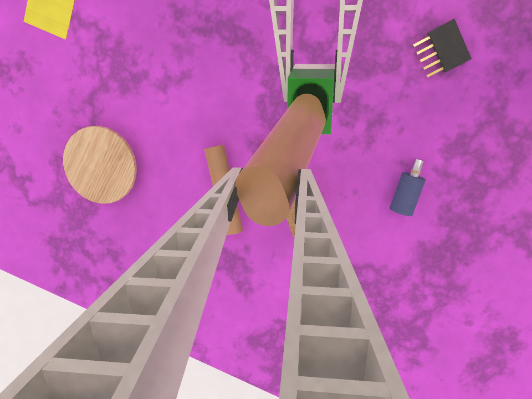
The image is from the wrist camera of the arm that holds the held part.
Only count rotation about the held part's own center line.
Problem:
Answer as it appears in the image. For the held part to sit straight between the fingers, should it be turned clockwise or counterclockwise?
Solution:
Clockwise
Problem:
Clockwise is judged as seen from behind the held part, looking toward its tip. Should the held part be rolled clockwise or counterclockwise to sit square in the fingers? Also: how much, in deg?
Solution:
20° clockwise
